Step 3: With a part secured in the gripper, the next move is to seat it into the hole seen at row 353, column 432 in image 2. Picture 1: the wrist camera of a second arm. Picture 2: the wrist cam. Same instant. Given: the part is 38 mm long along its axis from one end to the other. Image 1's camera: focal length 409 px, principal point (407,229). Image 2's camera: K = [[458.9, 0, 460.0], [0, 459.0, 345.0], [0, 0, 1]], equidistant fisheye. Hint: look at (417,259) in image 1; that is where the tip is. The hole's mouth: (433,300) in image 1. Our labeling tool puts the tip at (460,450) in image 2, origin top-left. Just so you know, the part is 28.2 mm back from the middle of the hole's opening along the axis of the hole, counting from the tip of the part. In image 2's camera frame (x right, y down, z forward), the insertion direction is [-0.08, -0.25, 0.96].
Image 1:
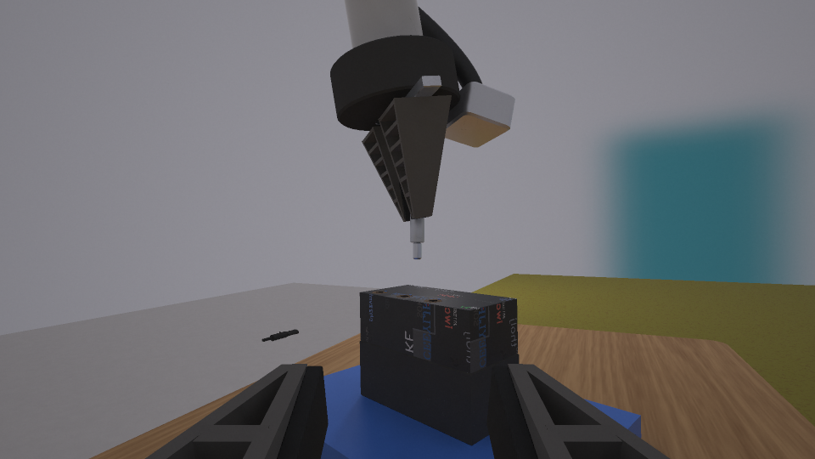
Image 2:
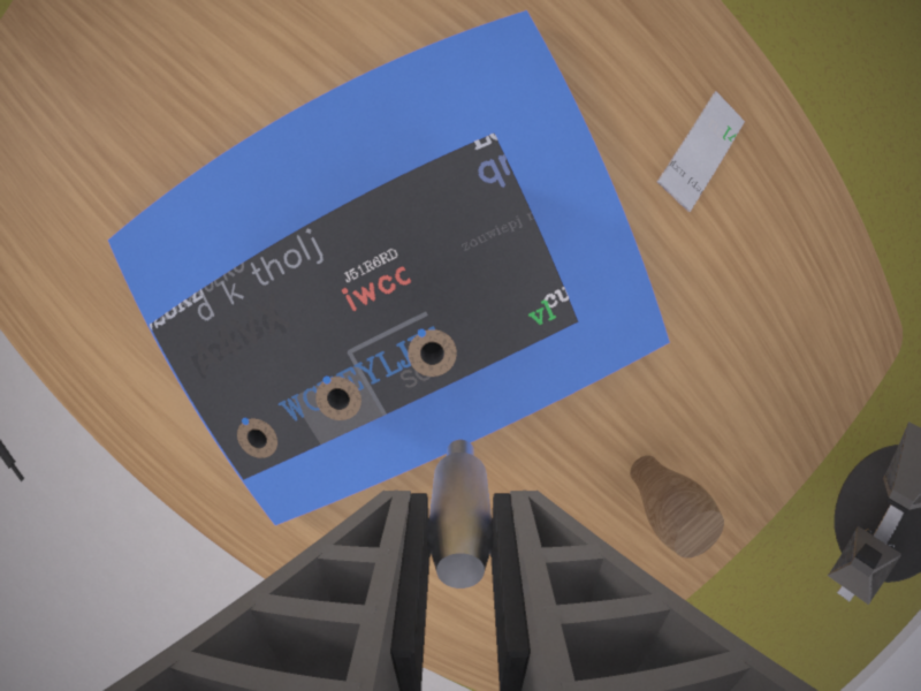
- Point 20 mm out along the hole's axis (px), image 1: (432,270)
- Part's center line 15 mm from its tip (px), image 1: (417,236)
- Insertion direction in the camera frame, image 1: [0.02, 1.00, 0.01]
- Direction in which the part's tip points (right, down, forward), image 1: [0.00, 1.00, -0.08]
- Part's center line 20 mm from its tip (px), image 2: (460,501)
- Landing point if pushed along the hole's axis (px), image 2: (451,399)
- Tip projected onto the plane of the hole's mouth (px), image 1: (417,303)
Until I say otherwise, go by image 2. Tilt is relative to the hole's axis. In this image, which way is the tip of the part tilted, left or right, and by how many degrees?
Right, 4 degrees
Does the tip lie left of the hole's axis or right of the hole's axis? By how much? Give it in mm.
3.4 mm right
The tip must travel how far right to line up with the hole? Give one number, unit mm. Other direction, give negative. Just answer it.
-3.4
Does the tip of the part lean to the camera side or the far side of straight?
It leans to the far side, by 3°.
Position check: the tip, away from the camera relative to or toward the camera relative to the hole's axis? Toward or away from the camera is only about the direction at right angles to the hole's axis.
Away
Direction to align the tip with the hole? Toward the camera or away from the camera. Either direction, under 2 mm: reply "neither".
Toward
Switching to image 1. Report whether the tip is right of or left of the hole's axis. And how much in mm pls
9.9 mm left
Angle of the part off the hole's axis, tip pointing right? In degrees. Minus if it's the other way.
-1
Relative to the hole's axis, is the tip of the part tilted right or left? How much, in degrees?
1 degree left
